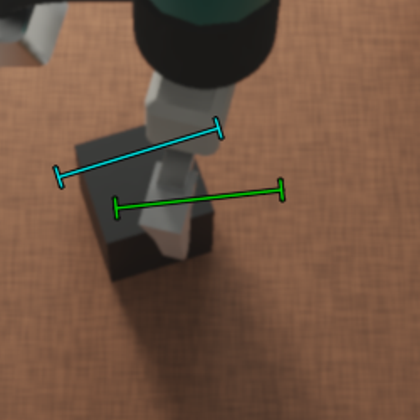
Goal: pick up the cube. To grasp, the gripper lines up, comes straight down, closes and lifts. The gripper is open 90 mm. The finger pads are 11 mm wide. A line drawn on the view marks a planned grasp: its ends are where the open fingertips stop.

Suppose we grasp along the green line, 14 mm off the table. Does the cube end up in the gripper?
No
